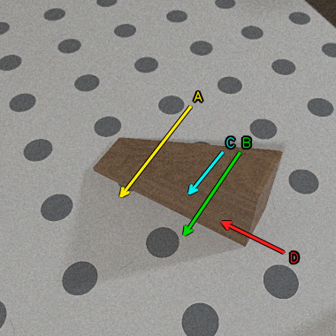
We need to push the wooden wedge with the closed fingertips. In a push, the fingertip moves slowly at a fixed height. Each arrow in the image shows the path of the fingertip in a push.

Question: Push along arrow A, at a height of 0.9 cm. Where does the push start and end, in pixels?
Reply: From (190, 106) to (121, 195)

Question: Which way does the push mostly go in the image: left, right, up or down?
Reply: down

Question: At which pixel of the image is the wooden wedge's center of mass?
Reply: (199, 182)

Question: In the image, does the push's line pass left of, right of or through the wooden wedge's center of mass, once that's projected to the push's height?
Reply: Left of it

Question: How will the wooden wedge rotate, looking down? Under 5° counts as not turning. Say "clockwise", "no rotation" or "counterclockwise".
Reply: counterclockwise
